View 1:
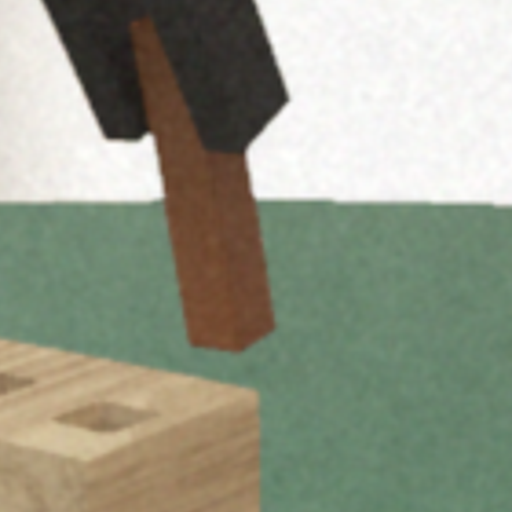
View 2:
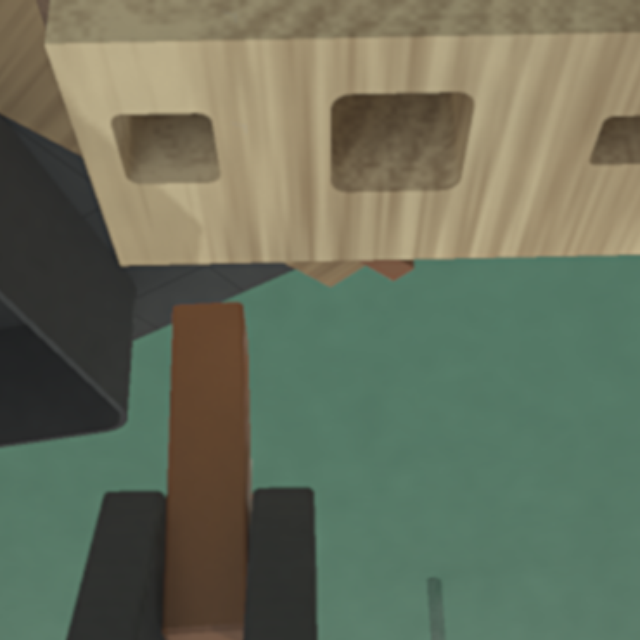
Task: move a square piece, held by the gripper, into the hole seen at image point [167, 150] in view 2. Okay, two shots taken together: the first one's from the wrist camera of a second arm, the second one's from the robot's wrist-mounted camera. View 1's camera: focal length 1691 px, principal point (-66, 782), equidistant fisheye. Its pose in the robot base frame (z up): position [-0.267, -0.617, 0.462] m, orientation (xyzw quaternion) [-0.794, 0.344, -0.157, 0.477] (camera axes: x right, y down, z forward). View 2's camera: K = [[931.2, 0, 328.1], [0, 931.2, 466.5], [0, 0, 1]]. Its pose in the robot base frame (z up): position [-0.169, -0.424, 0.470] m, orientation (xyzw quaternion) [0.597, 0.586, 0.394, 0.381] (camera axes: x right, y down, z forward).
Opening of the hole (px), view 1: (105, 417)
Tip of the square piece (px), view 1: (232, 339)
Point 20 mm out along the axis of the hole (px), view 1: (99, 297)
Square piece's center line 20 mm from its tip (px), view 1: (215, 233)
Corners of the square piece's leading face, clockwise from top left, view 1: (191, 346), (226, 325), (273, 331), (239, 353)
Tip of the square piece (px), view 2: (211, 324)
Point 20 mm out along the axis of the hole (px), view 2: (160, 271)
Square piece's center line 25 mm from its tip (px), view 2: (211, 443)
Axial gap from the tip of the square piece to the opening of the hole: 5 mm
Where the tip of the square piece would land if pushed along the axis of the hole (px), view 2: (212, 302)
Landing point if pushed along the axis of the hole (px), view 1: (233, 363)

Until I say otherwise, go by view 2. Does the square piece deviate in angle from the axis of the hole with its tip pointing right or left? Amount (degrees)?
1 degree left

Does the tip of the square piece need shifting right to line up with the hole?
No

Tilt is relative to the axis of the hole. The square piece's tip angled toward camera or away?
away

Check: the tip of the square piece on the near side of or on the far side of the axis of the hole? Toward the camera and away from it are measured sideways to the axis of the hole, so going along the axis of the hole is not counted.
Far side

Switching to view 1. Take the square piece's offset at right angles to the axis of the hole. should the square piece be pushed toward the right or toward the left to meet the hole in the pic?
toward the left
